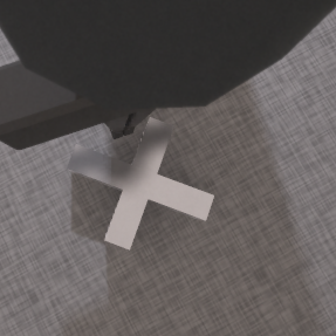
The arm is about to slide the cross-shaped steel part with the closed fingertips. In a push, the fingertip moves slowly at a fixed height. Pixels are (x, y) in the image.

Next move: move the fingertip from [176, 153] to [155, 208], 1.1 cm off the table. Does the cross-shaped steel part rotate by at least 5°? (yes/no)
yes
